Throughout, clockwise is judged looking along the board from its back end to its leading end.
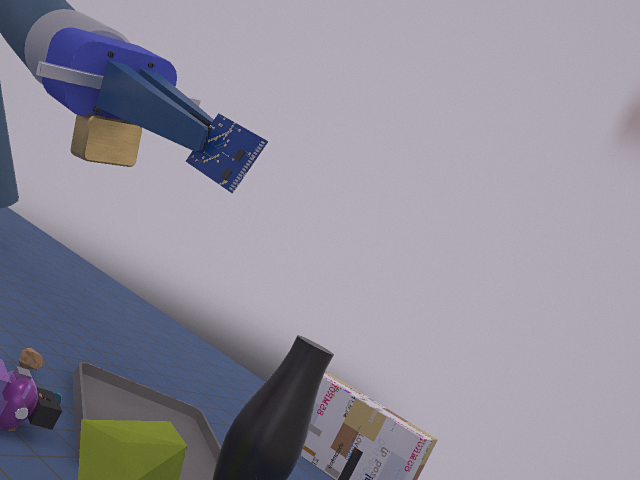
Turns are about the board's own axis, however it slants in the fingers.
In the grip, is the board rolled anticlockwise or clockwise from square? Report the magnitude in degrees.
anticlockwise, 22°
